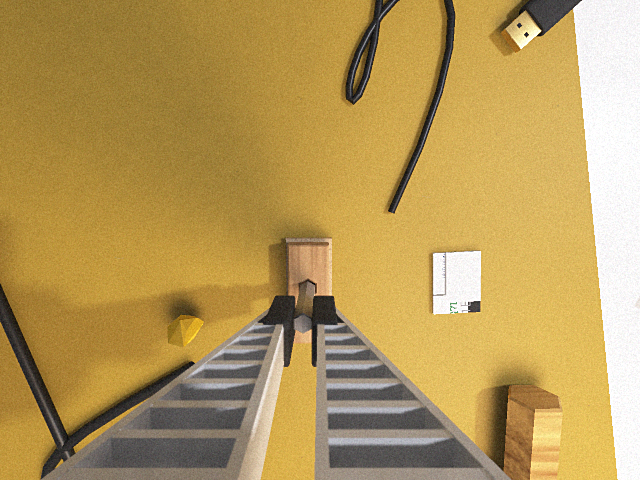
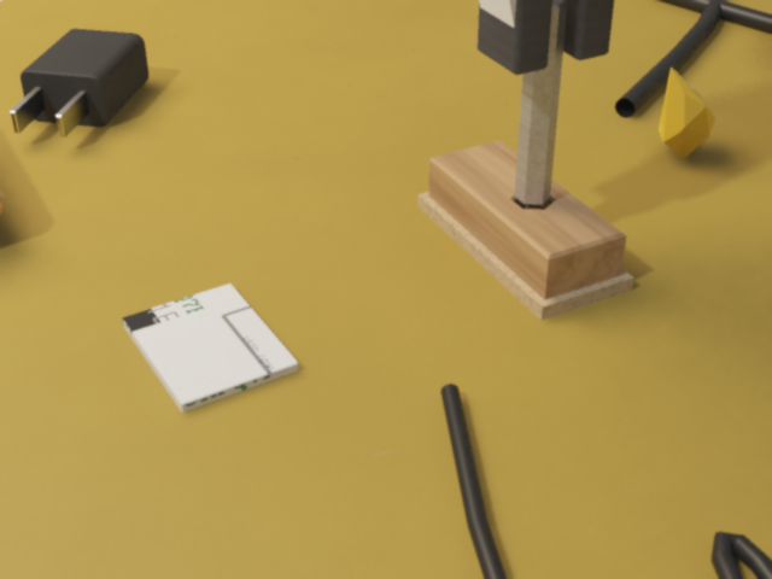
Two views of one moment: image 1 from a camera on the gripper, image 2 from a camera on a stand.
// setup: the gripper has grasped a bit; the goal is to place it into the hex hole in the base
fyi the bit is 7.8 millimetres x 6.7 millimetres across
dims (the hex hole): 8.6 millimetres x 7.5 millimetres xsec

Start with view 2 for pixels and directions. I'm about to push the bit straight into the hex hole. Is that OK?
Yes. It's lined up and straight, so guide it straight in.
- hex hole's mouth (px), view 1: (307, 288)
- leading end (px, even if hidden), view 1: (307, 288)
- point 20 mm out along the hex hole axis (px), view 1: (305, 301)
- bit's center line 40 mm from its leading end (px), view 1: (303, 319)
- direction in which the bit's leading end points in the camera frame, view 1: [0.00, -0.14, 0.99]
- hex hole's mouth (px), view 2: (533, 199)
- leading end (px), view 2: (532, 198)
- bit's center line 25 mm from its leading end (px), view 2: (540, 91)
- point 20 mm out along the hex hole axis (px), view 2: (539, 115)
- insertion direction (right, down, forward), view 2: [0.01, 0.83, 0.57]
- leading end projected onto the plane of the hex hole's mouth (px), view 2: (532, 198)
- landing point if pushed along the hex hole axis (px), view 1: (307, 288)

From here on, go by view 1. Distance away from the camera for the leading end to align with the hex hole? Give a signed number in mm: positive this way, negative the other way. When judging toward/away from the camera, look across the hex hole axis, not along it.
-0.3
